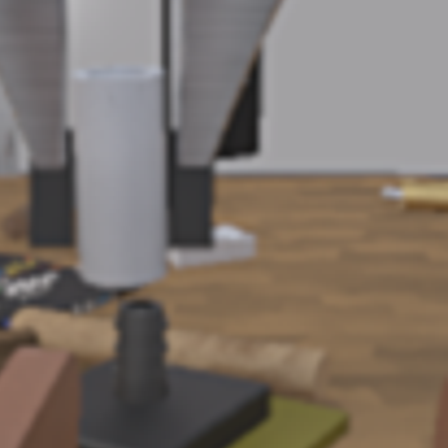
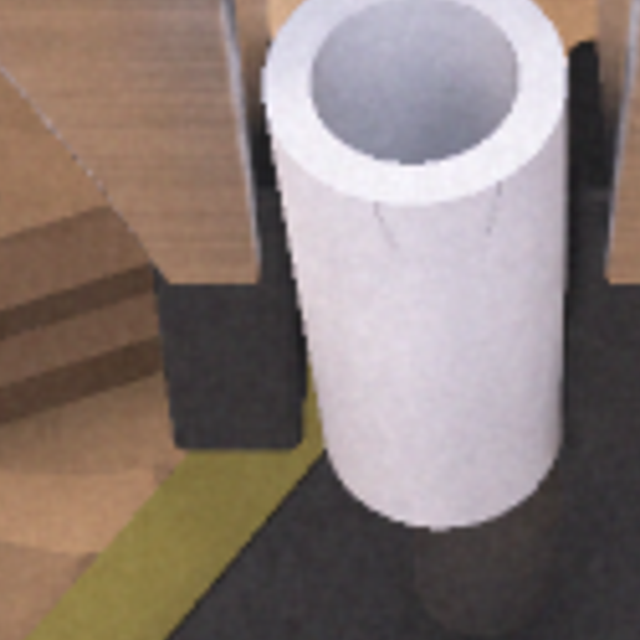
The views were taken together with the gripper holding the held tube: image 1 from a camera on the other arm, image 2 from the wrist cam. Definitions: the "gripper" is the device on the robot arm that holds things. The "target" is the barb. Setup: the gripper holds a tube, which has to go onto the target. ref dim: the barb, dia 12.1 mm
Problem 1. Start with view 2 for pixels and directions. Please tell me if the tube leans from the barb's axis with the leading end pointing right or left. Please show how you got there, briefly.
Leading end at (442, 421)
30 mm back along its center line: (423, 189)
If it were straight, that would be at (440, 184)
The difference has a component of 16.1 px left
At about 15.75 px/mm, that's 16.1 / 15.75 = 1.0 mm
Its tail end leans asin(1.0 / 30) = 2° that way, so its leading end points right
Final answer: right
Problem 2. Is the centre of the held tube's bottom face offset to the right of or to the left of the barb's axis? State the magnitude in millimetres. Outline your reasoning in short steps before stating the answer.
Leading end at (442, 421), barb at (487, 460)
Gap along the axis ≈ 6.9 mm
Pushed straight on, it lands at (443, 465)
Its miss has a component of 43.9 px left
Scale that way ≈ 12.88 px/mm
Offset = 43.9 / 12.88 = 3.4 mm
Final answer: 3.4 mm left
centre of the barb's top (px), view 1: (141, 305)
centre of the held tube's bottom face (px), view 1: (124, 273)
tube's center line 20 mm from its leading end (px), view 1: (120, 178)
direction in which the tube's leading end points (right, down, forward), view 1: [0.01, 0.95, 0.31]
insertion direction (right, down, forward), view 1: [-0.02, 0.96, 0.29]
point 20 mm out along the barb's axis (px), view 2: (490, 321)
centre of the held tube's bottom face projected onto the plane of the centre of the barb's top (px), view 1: (124, 306)
